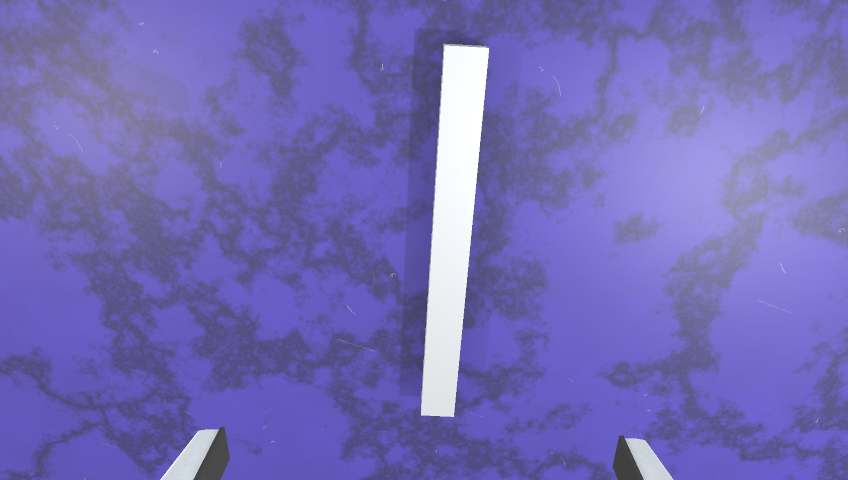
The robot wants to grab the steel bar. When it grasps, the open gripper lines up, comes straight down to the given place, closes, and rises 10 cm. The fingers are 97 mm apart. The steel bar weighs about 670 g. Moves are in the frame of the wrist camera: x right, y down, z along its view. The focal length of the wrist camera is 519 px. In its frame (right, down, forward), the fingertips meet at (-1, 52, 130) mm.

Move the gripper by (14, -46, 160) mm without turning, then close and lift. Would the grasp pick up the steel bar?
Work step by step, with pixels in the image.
Open fingertips: (361, 248) and (535, 252)
Their height above the table: 15 mm
Way in: clear.
The fingers overlap it by 3 mm from their tips.
Width at the pads: 21 mm
Once gripped, the pads press on it head-on.
Weight: about 670 g
Center of mass: (449, 252), 4 mm horizontally from the middle of where it's gripped
The pads can hold that.
Answer: Yes
